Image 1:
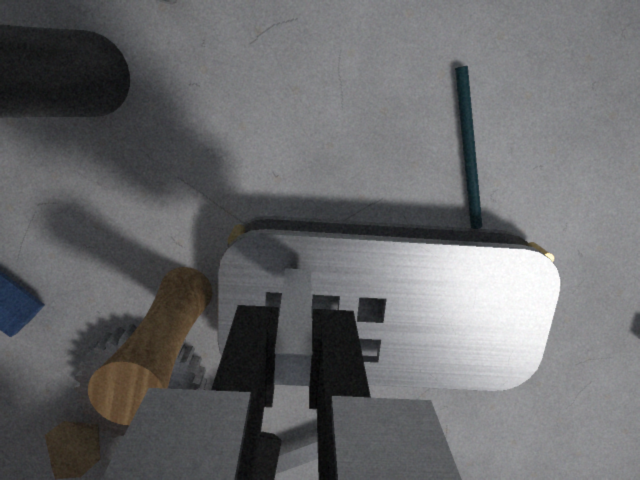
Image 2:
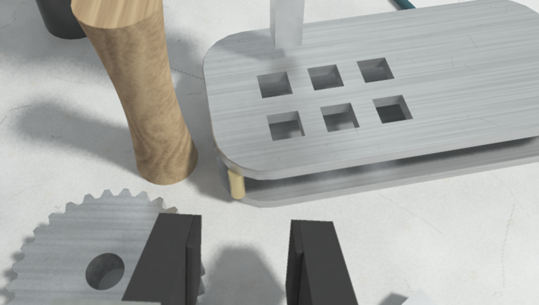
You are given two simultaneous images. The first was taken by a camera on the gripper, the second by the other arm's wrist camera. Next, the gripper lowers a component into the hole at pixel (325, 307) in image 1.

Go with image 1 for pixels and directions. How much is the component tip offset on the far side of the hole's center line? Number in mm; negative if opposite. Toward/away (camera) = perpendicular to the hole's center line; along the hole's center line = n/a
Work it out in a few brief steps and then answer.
Image 1: tip at [297, 280], hole at [325, 307]
Image 2: tip at [285, 38], hole at [325, 77]
Let g be the gap along the axis, d the offset away from image 1's camera, and s the offset to the right in image 1
s ≈ -10.5 mm
In image 1 it looks -10.6 mm out along the axis: 0.45 g + 0.89 d + 0.05 s = -10.6
In image 2 it looks 11.9 mm out along the axis: 0.69 g - 0.66 d + 0.31 s = 11.9
Solving: g = 7.5 mm, d = -15.1 mm
Final answer: -15.1
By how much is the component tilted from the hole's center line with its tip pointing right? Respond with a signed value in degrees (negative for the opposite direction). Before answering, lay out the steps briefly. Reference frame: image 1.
Tip at [297, 280]
50 mm back along its center line: [293, 355]
If it were straight, that would be at [293, 355]
The difference has a component of 0.0 px right
At about 3.72 px/mm, that's 0.0 / 3.72 = 0.0 mm
Its tail end leans asin(0.0 / 50) = 0° that way
Final answer: 0
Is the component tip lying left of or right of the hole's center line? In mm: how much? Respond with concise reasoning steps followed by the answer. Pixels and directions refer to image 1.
Tip at [297, 280], hole at [325, 307]
Gap along the axis ≈ 7.5 mm
Pushed straight in, it lands at [297, 272]
Its miss has a component of 26.8 px left
Scale that way ≈ 2.56 px/mm
Offset = 26.8 / 2.56 = 10.5 mm
Final answer: left, 10.5 mm
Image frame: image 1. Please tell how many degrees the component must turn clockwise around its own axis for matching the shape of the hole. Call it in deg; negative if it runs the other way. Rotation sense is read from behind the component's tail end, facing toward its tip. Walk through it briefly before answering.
Across its tip, its midline runs from [284, 280] to [310, 281]
Matched to the hole, that would run from [284, 279] to [310, 281]
So it's rolled about 0°
Final answer: 0
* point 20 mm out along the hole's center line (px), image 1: [327, 333]
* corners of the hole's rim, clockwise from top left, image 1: [312, 294], [340, 296], [337, 320], [310, 319]
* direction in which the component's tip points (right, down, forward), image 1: [-0.01, -0.32, 0.95]
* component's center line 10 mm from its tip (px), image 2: [286, 16]
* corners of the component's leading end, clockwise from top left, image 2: [269, 31], [295, 27], [301, 45], [275, 49]
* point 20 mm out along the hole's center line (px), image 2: [331, 34]
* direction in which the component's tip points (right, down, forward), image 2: [0.01, 0.57, 0.82]
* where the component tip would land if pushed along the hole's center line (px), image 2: [284, 53]
